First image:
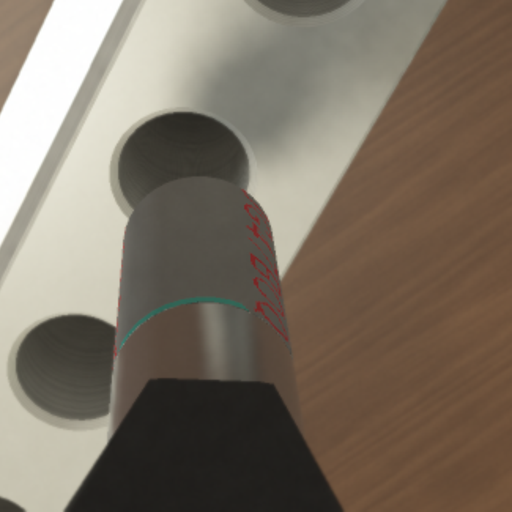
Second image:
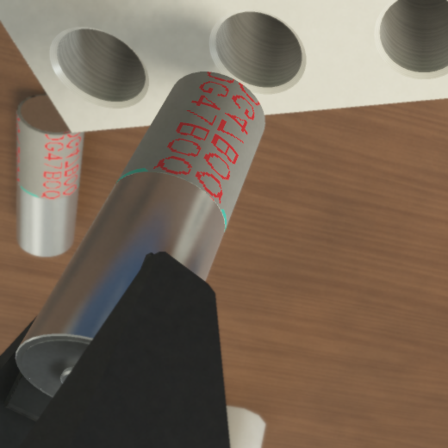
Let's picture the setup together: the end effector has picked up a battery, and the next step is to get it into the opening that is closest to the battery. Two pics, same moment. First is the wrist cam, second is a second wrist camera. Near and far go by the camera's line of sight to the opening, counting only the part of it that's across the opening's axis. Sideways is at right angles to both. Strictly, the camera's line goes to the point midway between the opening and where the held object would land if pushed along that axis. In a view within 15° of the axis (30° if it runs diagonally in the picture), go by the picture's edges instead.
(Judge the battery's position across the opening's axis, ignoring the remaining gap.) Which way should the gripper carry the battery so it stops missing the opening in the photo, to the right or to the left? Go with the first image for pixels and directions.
It should carry it to the left.
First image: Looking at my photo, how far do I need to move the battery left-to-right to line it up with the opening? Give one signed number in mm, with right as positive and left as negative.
-3 mm
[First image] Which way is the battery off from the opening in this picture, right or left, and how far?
Right, 3 mm
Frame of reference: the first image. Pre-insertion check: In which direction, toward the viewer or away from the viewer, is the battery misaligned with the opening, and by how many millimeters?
Toward the viewer, 3 mm
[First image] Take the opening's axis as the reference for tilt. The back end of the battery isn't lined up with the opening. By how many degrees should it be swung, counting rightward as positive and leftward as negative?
-2.8°
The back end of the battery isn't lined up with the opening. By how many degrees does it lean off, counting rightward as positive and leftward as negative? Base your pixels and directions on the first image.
+2.8°
